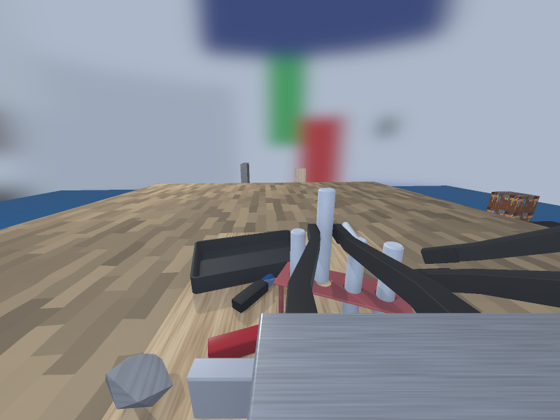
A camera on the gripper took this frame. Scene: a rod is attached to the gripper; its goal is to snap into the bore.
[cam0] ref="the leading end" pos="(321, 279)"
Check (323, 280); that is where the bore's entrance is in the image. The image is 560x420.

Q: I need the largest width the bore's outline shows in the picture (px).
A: 16
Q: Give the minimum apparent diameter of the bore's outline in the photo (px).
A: 9
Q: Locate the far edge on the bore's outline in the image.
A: (323, 276)
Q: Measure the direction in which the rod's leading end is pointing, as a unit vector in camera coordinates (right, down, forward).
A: [0.00, 0.96, 0.27]
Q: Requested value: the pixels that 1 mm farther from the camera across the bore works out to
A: 0.7
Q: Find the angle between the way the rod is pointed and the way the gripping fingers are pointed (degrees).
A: 90
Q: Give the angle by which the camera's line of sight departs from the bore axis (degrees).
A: 55
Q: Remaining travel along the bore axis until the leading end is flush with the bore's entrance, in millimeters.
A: 0 mm
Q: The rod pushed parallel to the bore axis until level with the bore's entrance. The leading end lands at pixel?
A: (321, 279)
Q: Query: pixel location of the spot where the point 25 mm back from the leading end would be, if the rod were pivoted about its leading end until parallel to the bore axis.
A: (322, 255)
